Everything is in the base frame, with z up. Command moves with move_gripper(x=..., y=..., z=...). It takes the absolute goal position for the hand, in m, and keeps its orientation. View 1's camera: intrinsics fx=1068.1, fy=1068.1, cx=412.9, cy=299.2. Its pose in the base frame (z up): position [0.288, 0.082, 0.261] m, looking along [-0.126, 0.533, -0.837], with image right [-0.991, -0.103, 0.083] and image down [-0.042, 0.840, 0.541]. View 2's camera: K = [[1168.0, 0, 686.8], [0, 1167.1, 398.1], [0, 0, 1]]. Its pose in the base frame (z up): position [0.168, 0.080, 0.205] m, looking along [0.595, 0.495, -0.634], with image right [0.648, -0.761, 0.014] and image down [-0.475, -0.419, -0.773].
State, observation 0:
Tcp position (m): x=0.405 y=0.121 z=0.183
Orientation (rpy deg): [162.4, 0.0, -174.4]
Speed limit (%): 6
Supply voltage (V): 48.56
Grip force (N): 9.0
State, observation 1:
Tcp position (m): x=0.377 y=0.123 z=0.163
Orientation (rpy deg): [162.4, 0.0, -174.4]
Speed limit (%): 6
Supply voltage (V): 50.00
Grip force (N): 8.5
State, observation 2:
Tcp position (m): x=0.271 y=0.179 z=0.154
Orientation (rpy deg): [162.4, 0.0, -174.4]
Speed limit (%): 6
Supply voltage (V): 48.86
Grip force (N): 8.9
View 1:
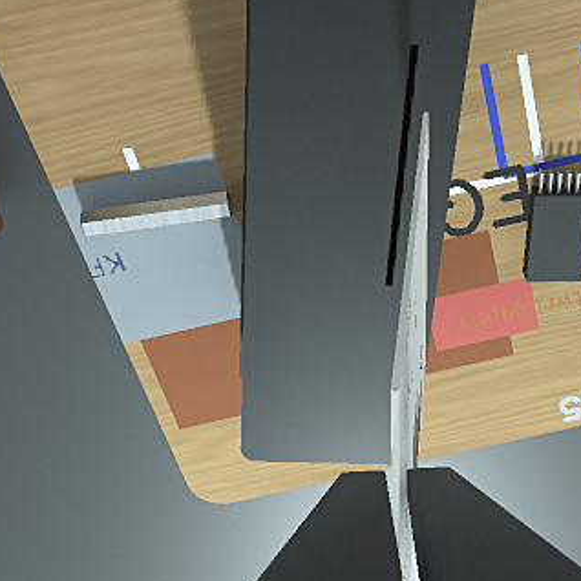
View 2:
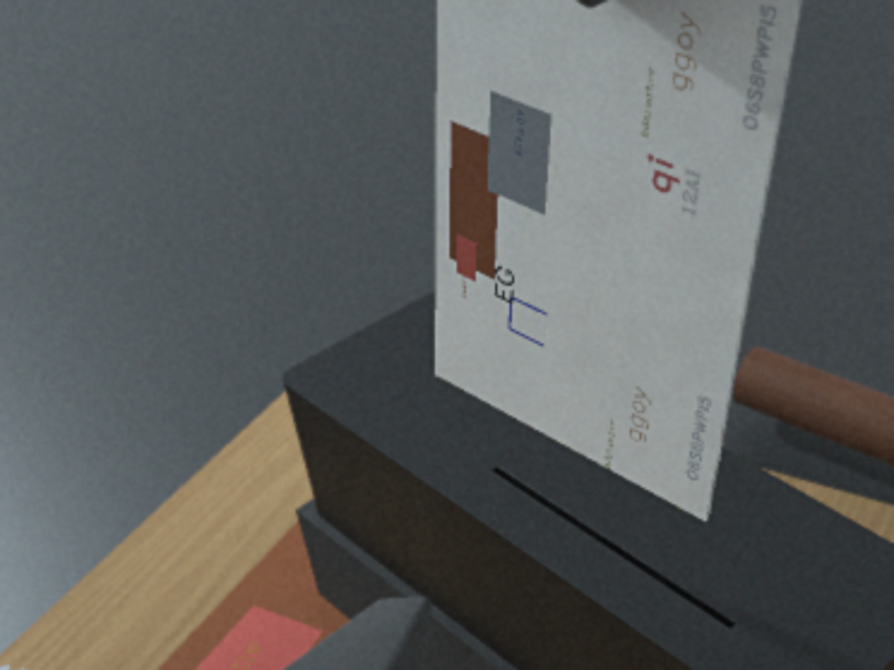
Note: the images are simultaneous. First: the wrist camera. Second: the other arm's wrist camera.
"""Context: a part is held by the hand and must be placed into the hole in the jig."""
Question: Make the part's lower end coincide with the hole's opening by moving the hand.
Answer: move_gripper(x=0.274, y=0.174, z=0.133)

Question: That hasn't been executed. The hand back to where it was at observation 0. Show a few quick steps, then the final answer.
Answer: Now at x=0.271 y=0.179 z=0.154
Move by x=0.134 y=-0.058 z=0.029
x: 0.271 + 0.134 = 0.405
y: 0.179 - 0.058 = 0.121
z: 0.154 + 0.029 = 0.183
Answer: move_gripper(x=0.405, y=0.121, z=0.183)

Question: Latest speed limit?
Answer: 6%
